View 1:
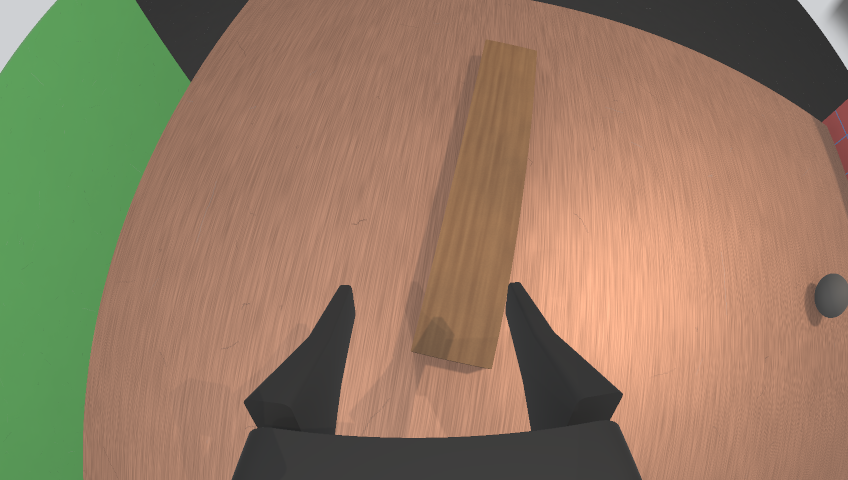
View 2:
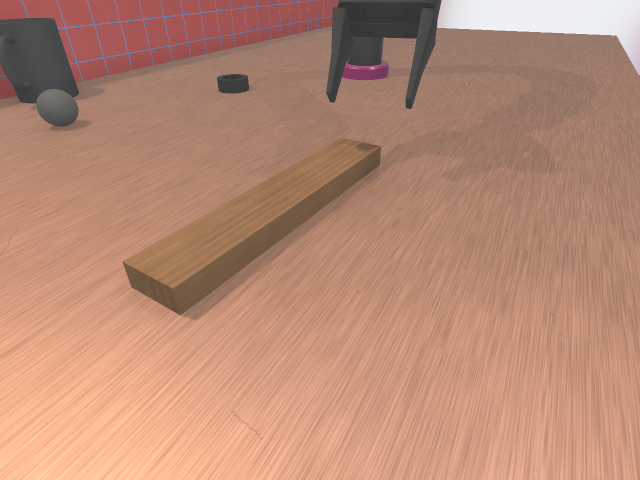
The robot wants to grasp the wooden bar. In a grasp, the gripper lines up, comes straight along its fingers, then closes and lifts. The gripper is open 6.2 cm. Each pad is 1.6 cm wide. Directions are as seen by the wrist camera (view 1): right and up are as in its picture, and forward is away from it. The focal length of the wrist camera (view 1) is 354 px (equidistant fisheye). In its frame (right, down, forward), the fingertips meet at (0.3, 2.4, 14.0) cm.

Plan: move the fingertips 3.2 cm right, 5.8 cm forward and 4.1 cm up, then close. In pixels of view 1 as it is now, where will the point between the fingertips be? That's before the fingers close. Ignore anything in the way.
(485, 210)

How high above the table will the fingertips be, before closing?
2.1 cm

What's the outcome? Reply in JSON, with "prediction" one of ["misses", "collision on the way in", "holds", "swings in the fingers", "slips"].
{"prediction": "holds"}

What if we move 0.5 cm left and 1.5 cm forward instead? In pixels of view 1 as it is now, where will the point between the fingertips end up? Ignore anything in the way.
(418, 294)

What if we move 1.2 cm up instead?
(430, 269)

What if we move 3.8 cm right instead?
(523, 298)

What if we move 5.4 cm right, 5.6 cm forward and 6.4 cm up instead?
(522, 169)
